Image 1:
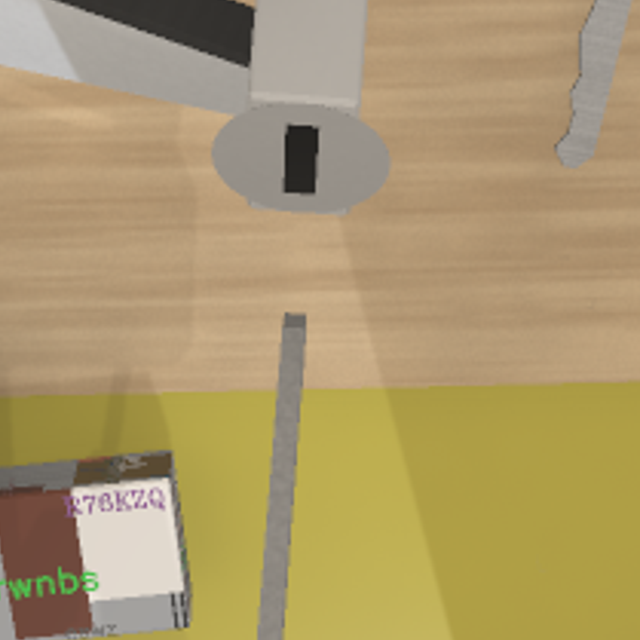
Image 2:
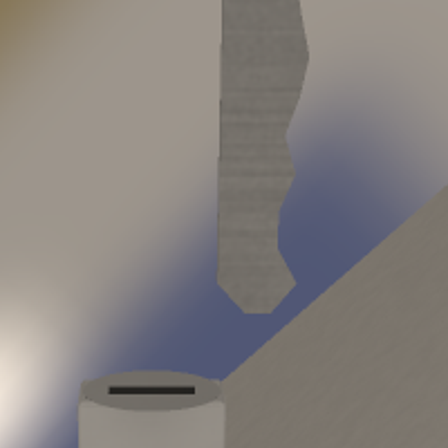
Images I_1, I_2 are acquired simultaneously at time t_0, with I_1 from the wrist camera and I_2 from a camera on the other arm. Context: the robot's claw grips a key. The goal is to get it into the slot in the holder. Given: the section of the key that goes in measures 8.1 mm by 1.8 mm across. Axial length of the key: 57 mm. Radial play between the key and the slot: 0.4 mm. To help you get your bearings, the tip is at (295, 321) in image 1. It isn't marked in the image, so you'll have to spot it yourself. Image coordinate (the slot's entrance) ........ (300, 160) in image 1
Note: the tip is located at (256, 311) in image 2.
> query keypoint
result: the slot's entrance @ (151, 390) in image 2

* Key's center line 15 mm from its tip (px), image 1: (282, 486)
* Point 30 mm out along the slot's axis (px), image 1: (272, 509)
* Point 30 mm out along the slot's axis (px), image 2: (151, 78)
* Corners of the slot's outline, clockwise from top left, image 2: (108, 386), (194, 386), (195, 394), (108, 394)
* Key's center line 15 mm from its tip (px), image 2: (261, 156)
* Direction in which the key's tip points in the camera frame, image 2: [0.00, 0.91, 0.41]
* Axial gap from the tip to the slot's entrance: 8.0 mm
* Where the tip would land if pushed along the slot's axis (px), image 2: (254, 389)
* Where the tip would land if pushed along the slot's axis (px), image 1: (302, 236)

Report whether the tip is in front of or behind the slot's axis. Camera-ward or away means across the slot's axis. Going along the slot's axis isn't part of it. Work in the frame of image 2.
Behind

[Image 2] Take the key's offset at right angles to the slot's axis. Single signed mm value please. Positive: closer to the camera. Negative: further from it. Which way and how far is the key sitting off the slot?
-0.8

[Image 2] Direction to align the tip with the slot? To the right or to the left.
Left

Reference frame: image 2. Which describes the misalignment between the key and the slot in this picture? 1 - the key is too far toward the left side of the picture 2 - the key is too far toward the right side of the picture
2
